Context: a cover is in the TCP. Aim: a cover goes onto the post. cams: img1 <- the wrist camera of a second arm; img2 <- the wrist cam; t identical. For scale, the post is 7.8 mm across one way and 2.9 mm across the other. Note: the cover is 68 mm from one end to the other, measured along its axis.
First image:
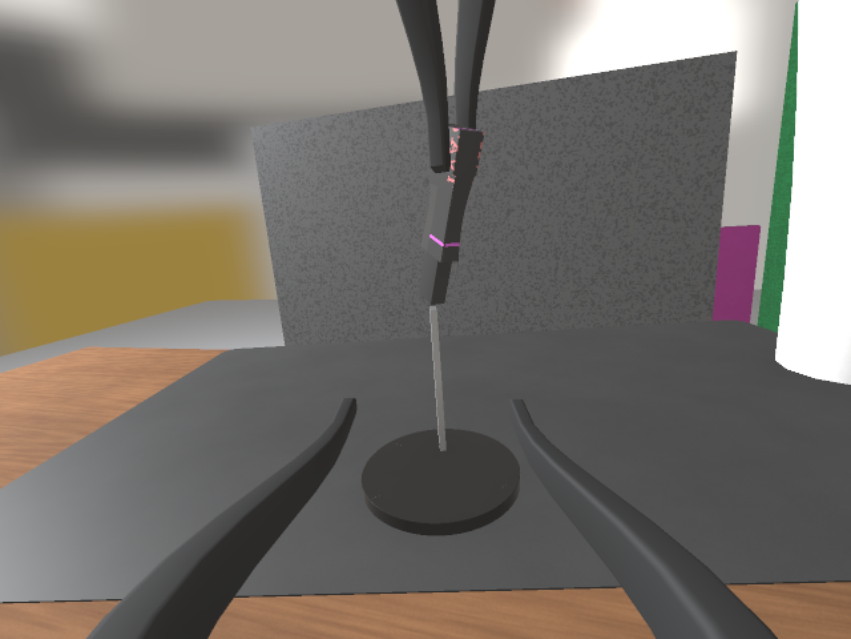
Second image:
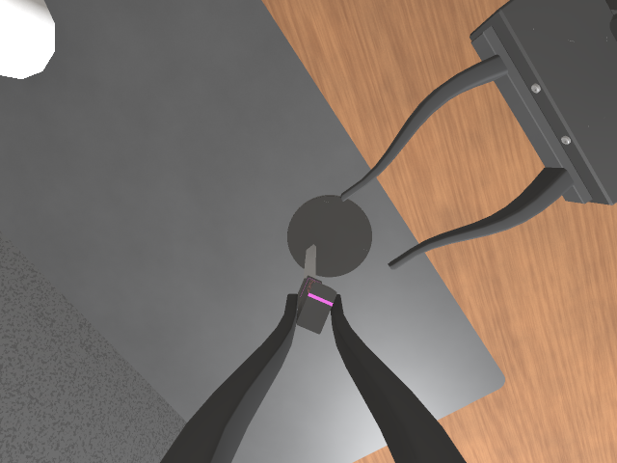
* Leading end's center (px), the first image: (431, 298)
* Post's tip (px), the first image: (433, 308)
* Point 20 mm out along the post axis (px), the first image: (429, 261)
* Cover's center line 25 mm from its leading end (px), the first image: (440, 243)
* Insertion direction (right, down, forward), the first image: [0.07, 0.97, 0.23]
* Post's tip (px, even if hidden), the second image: (308, 283)
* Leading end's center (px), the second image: (305, 289)
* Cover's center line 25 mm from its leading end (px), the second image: (308, 294)
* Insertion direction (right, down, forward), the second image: [0.03, -0.27, 0.96]
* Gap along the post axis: 4.0 mm
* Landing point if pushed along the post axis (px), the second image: (306, 286)
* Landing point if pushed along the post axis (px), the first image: (432, 306)
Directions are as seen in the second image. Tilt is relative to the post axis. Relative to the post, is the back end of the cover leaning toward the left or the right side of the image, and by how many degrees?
Toward the right side, 4 degrees
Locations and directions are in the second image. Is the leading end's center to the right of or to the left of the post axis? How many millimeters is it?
1.6 mm left
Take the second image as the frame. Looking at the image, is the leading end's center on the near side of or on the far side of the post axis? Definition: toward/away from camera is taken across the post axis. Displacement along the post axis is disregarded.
Far side
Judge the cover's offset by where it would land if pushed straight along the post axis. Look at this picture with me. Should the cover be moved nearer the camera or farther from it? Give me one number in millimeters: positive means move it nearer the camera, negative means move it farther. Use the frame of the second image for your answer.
+2.0 mm
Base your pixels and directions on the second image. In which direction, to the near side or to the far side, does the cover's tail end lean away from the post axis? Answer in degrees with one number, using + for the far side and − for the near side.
-20
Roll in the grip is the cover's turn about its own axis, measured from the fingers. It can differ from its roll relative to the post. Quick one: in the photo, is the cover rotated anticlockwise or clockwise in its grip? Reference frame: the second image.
It's rotated clockwise in its grip.
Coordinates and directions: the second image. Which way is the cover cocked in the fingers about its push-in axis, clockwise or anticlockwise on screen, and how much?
clockwise, 23°
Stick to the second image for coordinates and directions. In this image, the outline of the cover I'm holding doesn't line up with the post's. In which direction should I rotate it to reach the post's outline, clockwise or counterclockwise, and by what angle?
Clockwise, 26°.
